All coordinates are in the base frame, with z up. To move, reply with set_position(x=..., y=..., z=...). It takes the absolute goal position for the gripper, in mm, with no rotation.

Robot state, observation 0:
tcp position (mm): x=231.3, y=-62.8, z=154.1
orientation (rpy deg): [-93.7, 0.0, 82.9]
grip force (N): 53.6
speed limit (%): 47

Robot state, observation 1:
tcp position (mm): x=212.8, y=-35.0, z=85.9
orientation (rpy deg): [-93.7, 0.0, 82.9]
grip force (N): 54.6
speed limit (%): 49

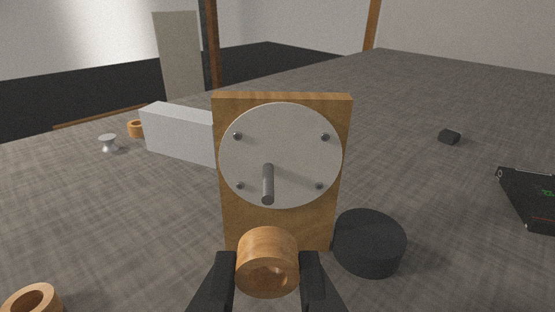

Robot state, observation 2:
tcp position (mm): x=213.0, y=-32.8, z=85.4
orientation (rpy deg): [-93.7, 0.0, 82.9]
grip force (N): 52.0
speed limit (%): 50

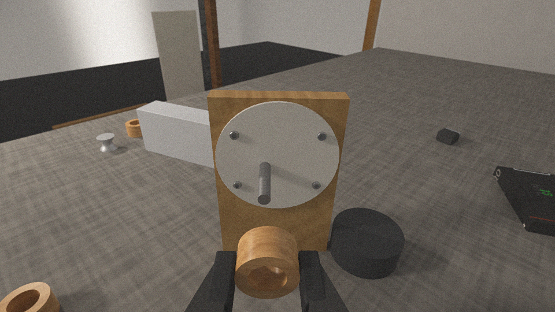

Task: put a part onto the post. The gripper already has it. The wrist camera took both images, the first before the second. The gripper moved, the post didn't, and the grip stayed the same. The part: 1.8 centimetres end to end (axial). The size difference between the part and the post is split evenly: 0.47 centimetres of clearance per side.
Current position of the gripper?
x=213.0, y=-32.8, z=85.4

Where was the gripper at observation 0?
x=231.3, y=-62.8, z=154.1

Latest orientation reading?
[-93.7, 0.0, 82.9]
